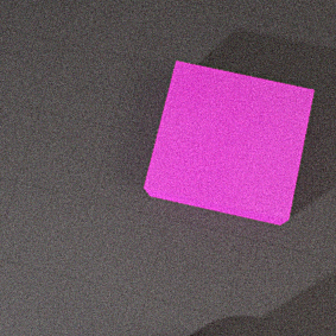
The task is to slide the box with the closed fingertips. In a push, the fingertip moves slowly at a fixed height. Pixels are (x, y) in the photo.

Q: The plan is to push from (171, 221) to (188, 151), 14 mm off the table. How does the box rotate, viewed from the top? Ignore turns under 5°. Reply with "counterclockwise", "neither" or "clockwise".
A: clockwise

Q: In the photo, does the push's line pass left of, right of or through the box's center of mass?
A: Left of it

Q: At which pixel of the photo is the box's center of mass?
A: (229, 144)

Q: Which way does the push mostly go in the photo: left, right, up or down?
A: up
